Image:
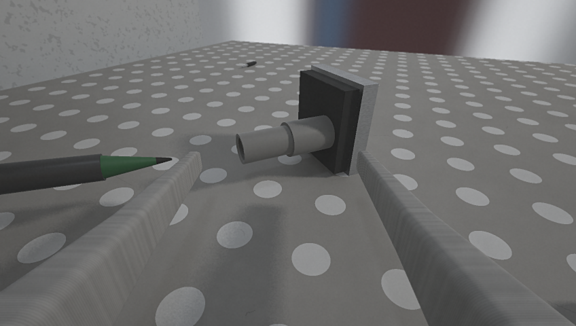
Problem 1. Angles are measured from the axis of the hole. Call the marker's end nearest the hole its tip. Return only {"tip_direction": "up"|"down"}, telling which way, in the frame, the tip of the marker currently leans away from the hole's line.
{"tip_direction": "down"}
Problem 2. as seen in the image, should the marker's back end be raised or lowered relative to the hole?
it should be lowered.
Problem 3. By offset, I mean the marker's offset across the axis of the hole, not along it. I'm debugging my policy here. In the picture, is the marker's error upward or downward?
Upward
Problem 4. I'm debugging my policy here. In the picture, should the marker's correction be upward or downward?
Downward
